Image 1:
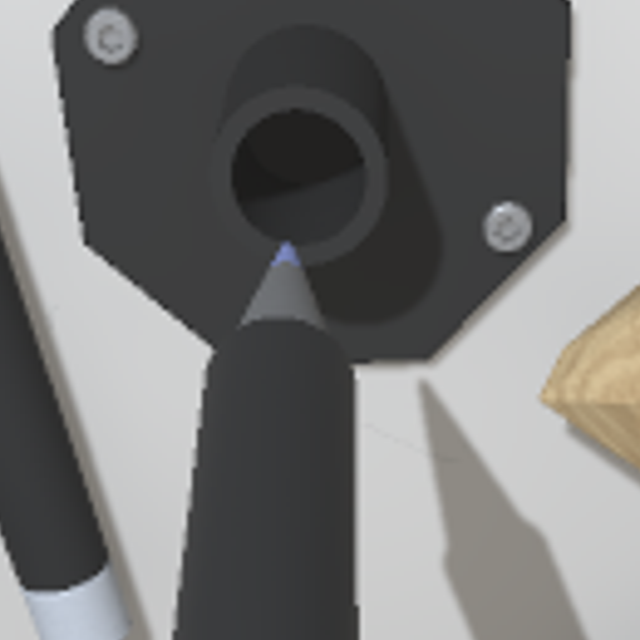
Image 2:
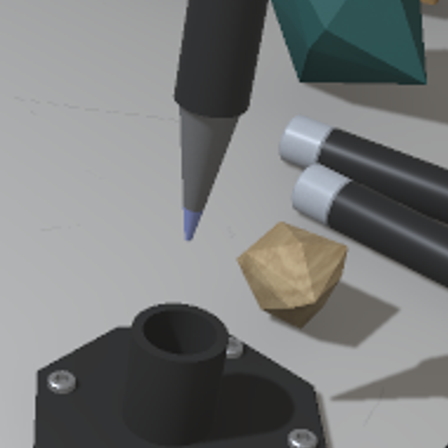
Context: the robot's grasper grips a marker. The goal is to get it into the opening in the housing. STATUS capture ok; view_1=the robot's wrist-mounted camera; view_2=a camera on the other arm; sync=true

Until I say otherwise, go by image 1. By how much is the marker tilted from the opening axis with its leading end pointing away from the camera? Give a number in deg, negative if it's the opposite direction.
-1.3
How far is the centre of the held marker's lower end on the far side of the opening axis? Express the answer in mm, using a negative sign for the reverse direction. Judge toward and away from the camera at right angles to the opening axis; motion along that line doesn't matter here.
-1.0
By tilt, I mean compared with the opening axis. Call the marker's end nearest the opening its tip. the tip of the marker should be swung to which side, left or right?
right
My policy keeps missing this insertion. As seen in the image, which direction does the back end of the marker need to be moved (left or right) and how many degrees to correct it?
Left, 1.8 degrees
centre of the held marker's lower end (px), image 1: [287, 250]
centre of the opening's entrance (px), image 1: [298, 179]
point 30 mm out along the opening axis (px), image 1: [286, 275]
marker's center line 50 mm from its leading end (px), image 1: [275, 473]
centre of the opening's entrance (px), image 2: [180, 331]
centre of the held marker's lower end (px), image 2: [188, 239]
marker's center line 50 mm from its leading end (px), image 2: [224, 23]
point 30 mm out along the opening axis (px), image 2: [195, 221]
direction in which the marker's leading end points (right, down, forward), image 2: [-0.11, 0.79, 0.60]
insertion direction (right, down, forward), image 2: [-0.08, 0.78, 0.62]
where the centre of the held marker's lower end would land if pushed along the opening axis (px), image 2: [175, 331]
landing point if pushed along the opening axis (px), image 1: [298, 170]
